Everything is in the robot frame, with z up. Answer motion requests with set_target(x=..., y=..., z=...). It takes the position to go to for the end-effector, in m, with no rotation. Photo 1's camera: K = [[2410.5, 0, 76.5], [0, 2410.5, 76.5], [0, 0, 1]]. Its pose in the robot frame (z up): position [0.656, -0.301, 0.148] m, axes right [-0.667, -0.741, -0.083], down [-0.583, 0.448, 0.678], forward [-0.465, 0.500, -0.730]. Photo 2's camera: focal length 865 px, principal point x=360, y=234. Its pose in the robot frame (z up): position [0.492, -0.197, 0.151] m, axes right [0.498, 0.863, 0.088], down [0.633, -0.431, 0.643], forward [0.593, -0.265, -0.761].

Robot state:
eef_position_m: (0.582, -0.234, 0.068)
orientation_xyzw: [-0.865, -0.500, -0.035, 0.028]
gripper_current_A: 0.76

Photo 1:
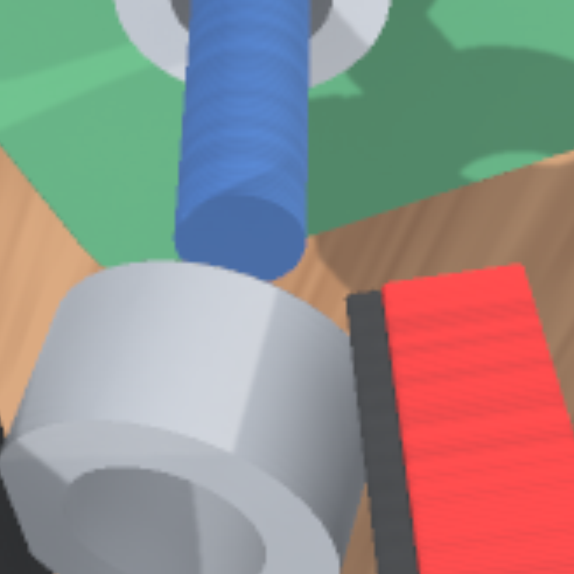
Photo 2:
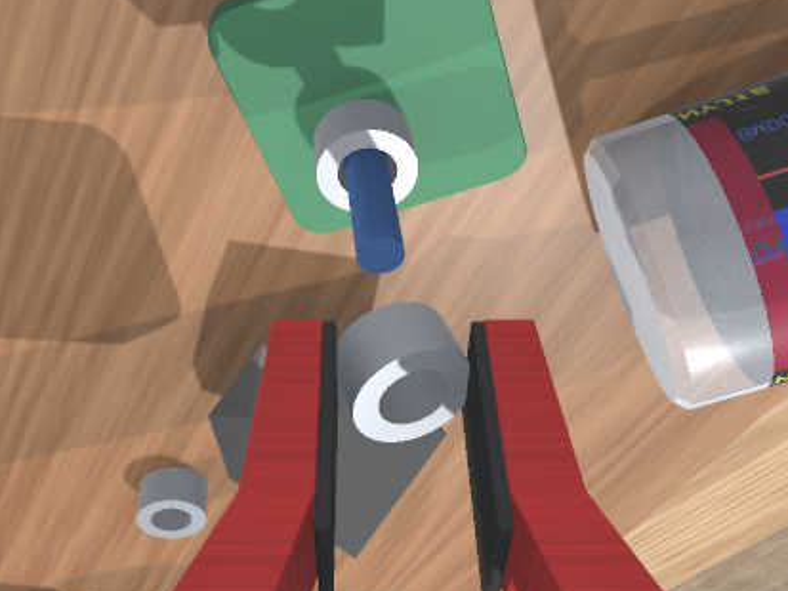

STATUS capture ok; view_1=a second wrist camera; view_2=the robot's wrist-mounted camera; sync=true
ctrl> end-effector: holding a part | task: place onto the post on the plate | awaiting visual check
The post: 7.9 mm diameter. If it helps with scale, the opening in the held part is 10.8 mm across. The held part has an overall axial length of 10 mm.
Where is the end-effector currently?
(0.582, -0.234, 0.068)

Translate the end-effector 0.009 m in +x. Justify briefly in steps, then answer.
Now at (0.582, -0.234, 0.068)
Move by (0.009, 0.000, 0.000)
x: 0.582 + 0.009 = 0.591
y: -0.234 + 0.000 = -0.234
z: 0.068 + 0.000 = 0.068
So: set_target(x=0.591, y=-0.234, z=0.068)

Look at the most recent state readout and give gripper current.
0.76 A

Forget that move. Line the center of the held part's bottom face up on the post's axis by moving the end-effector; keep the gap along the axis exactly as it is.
set_target(x=0.577, y=-0.231, z=0.068)
